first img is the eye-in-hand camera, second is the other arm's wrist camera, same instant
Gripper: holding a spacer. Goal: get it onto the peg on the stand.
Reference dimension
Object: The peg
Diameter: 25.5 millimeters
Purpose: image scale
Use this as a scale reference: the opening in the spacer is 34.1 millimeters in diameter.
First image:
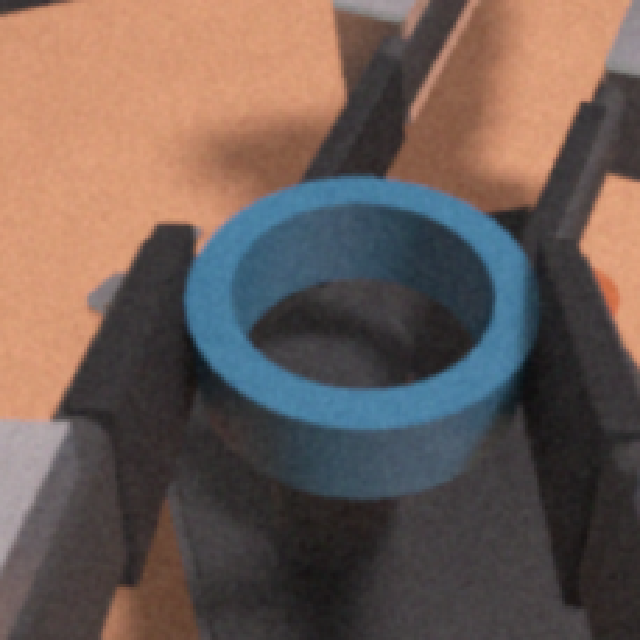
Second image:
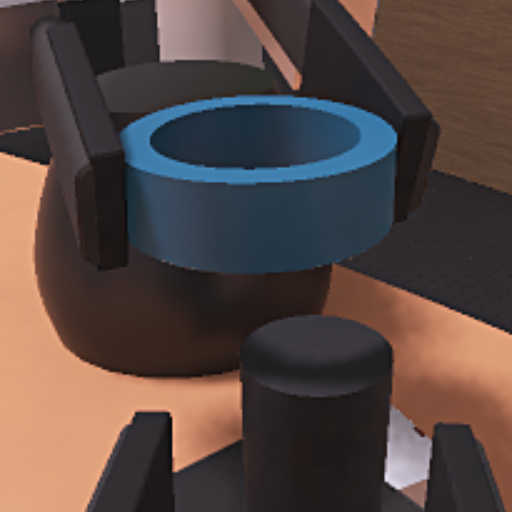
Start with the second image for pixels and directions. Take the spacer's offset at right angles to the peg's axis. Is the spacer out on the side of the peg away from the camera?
Yes
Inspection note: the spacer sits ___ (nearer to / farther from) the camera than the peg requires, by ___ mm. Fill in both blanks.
Farther from, 15.7 mm
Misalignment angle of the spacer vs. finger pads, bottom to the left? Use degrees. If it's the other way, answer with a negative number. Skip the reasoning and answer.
0
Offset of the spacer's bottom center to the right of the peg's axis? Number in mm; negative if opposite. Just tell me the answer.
-9.6
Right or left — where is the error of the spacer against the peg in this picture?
Left
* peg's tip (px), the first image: (337, 352)
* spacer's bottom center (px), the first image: (359, 363)
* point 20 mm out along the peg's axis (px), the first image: (339, 264)
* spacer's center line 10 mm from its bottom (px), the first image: (362, 313)
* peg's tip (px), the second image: (316, 353)
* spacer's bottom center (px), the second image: (257, 214)
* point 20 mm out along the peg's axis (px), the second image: (318, 243)
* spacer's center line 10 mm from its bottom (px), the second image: (256, 160)
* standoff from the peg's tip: 18.1 mm
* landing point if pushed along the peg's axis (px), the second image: (259, 307)
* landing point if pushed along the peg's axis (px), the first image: (356, 440)
